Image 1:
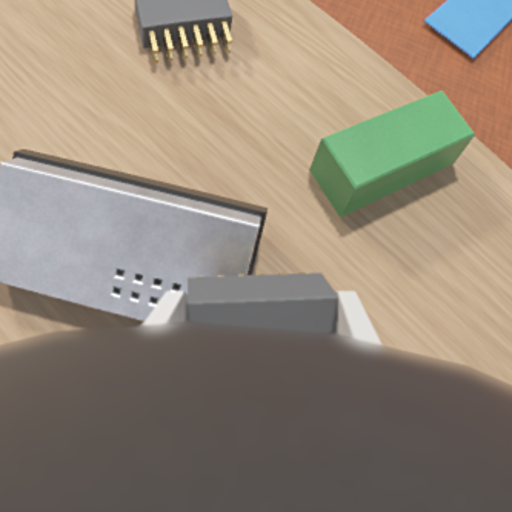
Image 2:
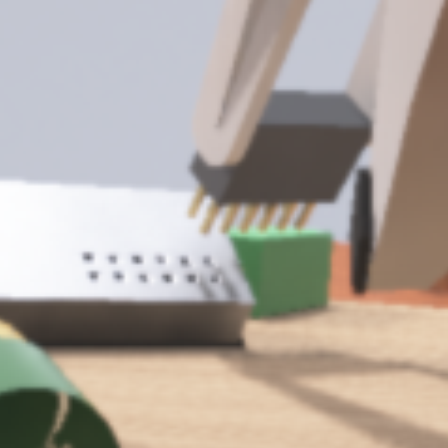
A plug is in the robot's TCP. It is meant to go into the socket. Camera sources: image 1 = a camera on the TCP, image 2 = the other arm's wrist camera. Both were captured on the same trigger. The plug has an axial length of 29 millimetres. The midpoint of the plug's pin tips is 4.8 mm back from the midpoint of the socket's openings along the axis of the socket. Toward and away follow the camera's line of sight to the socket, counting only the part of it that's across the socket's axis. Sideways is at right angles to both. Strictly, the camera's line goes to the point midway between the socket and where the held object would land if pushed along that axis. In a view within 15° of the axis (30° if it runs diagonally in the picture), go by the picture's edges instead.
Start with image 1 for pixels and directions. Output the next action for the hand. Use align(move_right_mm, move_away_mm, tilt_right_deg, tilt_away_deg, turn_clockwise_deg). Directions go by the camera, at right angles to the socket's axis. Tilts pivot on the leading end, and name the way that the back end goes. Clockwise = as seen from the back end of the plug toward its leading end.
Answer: align(-20.3, 11.4, -7, 3, 14)
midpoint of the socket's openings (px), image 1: (164, 294)
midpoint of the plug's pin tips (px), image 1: (251, 286)
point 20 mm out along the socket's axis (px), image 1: (150, 320)
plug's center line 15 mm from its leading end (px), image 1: (257, 305)
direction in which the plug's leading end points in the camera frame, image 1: [-0.13, -0.23, 0.96]
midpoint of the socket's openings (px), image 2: (153, 268)
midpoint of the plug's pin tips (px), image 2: (245, 222)
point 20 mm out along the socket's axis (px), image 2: (180, 190)
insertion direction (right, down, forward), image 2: [-0.33, 0.62, 0.71]
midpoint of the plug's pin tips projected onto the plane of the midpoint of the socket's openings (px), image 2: (238, 239)
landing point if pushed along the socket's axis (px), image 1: (252, 281)
